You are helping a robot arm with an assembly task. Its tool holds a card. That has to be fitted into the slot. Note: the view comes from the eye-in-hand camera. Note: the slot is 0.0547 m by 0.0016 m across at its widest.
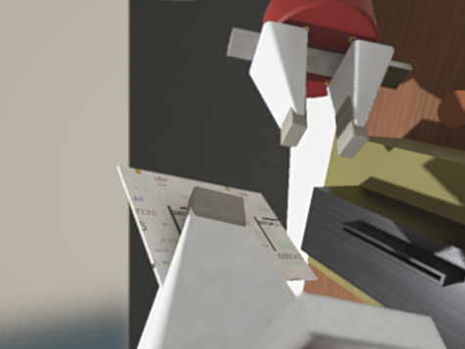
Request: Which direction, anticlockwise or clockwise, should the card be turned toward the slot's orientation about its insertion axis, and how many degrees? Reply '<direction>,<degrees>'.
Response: anticlockwise,27
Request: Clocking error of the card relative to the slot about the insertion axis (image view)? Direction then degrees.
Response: CW 27 deg
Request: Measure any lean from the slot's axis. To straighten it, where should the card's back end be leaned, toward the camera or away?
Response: It should be leaned away from the camera.
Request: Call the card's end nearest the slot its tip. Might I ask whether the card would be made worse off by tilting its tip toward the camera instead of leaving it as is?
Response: No
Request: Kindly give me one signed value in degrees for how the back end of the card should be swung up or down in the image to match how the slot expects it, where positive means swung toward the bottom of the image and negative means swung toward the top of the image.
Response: +6°
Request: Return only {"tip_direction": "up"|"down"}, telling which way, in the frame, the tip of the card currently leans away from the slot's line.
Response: {"tip_direction": "down"}
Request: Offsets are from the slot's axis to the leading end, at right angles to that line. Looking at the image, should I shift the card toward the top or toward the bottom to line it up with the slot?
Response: Shift it toward the bottom of the image.
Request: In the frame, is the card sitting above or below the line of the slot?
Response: Above
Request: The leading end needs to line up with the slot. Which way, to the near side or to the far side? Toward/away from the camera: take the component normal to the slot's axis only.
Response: near side
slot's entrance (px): (385, 250)
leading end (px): (286, 233)
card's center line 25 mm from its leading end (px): (253, 230)
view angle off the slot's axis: 37°
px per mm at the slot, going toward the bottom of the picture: 2.0
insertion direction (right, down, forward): [0.88, -0.03, 0.47]
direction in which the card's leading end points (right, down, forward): [0.74, 0.14, 0.66]
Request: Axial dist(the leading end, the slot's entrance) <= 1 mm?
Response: no
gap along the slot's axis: 44.5 mm
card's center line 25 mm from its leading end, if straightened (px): (244, 237)
